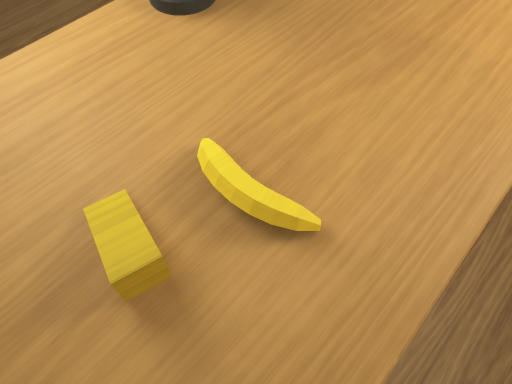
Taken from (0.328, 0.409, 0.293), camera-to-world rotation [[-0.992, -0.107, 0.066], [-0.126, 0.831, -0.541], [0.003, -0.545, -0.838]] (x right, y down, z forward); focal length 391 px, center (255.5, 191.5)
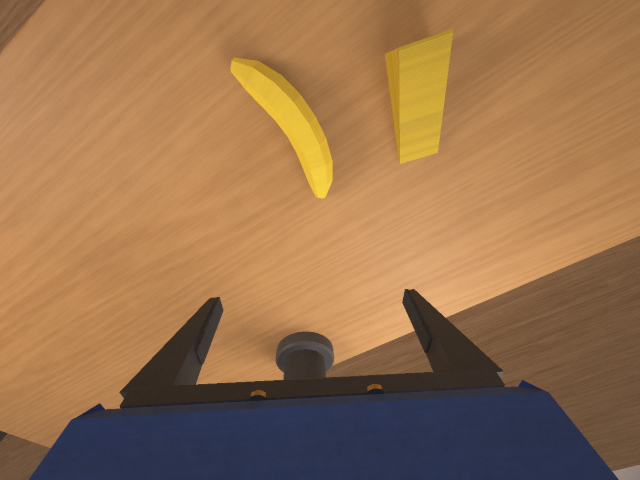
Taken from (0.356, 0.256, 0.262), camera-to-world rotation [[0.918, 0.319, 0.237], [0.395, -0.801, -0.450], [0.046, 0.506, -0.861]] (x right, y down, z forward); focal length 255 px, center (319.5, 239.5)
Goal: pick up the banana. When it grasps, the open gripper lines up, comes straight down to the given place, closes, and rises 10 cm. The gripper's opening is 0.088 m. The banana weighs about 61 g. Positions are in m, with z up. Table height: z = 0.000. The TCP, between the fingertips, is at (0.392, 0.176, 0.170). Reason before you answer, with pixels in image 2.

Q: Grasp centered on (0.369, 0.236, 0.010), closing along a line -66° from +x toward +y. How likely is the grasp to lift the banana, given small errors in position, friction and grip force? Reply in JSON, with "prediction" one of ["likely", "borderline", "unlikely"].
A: Open fingertips: (309, 60) and (312, 169)
Their height above the table: 0.010 m
Way in: a finger hits the banana at (311, 173).
Answer: {"prediction": "unlikely"}
